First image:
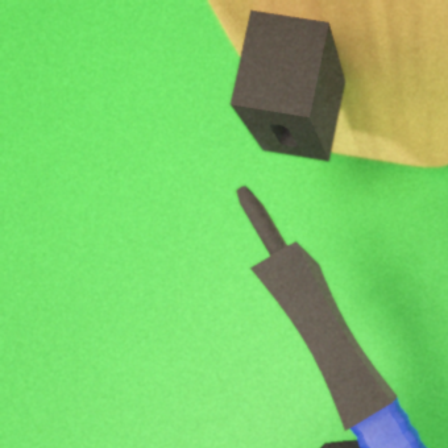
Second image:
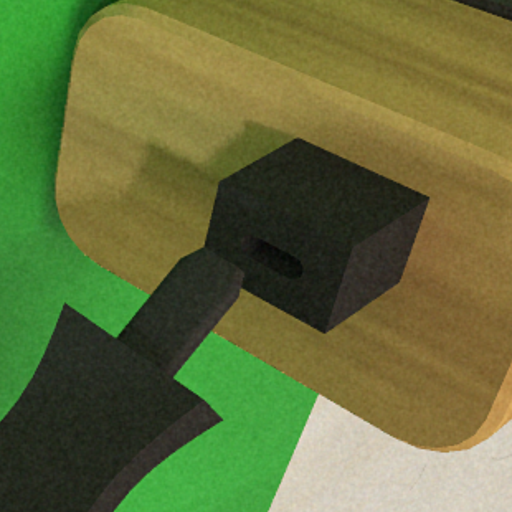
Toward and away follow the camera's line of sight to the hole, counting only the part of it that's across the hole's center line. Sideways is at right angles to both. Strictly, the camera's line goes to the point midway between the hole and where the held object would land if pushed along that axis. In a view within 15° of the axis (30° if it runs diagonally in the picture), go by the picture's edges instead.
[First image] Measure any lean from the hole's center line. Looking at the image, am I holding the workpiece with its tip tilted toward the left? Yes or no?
Yes

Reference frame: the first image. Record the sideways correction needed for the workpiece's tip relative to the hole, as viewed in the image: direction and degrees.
Right, 39.1°

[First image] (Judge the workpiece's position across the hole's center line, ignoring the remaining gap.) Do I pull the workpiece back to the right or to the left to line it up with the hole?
right

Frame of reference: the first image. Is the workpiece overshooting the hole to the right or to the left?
left

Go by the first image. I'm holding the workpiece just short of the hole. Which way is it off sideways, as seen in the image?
Left.

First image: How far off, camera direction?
1.1 mm too far from the camera.

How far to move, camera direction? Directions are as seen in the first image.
1.1 mm toward the camera.

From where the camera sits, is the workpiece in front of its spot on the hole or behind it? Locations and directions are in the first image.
behind
